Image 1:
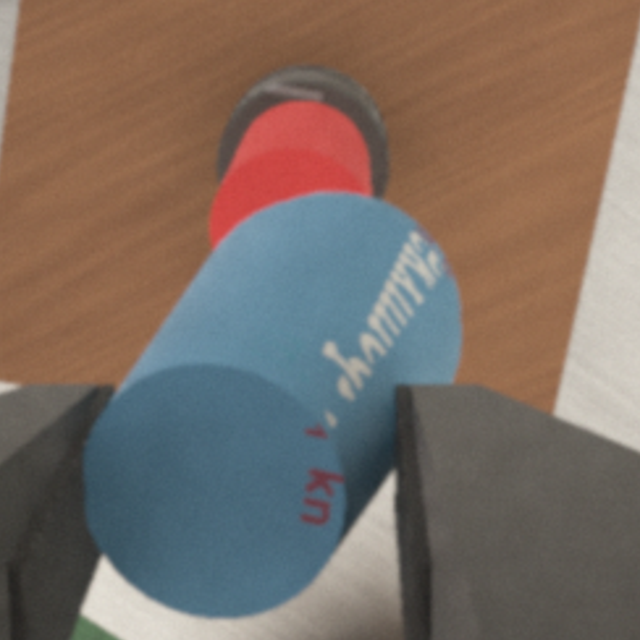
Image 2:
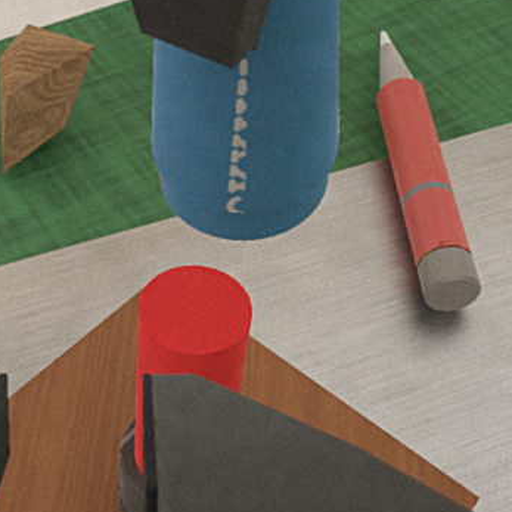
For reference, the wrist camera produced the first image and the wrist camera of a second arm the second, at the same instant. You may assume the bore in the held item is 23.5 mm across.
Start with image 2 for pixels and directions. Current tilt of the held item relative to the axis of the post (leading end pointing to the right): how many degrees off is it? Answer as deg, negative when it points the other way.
4
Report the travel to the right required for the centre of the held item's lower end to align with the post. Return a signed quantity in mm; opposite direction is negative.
-6
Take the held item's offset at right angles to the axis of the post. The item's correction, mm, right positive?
-6 mm
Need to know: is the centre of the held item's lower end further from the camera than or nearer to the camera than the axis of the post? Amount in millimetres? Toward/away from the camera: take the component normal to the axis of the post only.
further, 4 mm
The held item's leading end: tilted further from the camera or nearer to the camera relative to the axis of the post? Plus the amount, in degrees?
further, 8°
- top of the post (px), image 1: [291, 229]
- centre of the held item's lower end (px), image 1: [337, 312]
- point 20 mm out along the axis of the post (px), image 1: [286, 261]
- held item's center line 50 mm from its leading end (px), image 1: [240, 452]
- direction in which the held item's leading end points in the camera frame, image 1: [0.15, -0.22, 0.96]
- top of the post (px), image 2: [195, 308]
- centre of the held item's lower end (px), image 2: [243, 173]
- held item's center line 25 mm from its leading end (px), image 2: [245, 64]
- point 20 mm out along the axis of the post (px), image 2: [202, 236]
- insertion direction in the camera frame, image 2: [-0.01, 0.62, 0.78]
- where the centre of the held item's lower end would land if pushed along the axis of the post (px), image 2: [227, 294]
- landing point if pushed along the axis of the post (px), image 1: [339, 254]
